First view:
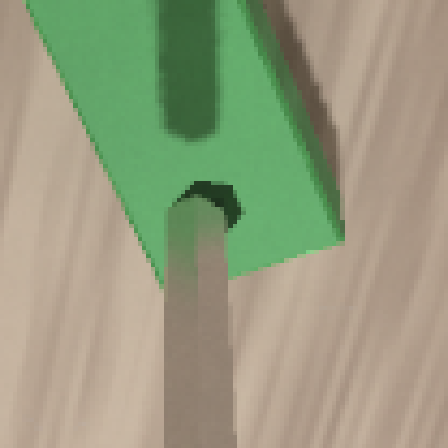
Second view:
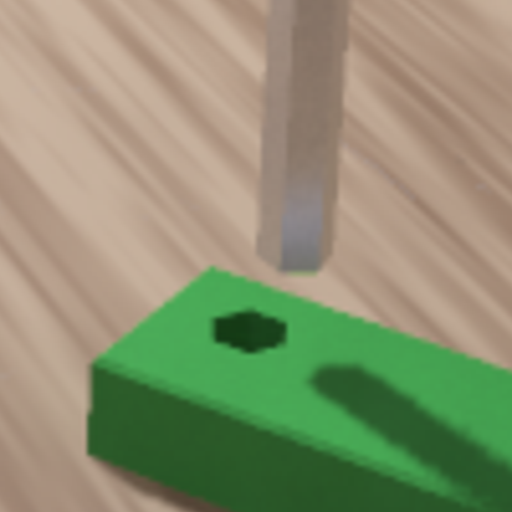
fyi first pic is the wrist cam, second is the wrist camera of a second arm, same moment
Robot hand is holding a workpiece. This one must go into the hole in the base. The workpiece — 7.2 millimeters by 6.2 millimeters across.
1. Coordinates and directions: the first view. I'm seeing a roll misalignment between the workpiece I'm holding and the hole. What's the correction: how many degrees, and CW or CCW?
23° CCW
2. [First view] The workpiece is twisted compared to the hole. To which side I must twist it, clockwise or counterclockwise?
Counterclockwise
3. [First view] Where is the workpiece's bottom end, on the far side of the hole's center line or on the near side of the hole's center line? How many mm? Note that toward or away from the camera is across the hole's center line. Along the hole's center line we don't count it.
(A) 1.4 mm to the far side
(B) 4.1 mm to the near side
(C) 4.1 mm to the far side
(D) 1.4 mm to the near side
B
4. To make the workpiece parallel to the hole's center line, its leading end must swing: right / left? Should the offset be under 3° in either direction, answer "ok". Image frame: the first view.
ok
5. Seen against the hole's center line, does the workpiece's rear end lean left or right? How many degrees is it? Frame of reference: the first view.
2° right
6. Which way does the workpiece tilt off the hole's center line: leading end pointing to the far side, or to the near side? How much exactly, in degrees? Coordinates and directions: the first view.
1° to the far side
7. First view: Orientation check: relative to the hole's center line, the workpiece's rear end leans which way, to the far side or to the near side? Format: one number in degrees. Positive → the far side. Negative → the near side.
-1
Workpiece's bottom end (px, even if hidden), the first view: (194, 222)
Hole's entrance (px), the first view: (208, 209)
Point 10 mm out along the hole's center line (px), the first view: (206, 257)
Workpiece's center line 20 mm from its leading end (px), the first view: (196, 327)
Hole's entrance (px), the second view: (249, 331)
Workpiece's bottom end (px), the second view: (294, 258)
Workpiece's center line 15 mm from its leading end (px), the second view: (302, 116)
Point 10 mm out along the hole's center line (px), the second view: (256, 240)
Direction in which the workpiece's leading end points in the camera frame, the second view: [-0.02, 0.83, 0.56]
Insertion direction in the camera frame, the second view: [-0.05, 0.85, 0.53]
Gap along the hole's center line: 9.8 mm
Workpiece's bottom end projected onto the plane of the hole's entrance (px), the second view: (287, 347)
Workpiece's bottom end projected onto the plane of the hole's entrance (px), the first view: (197, 176)
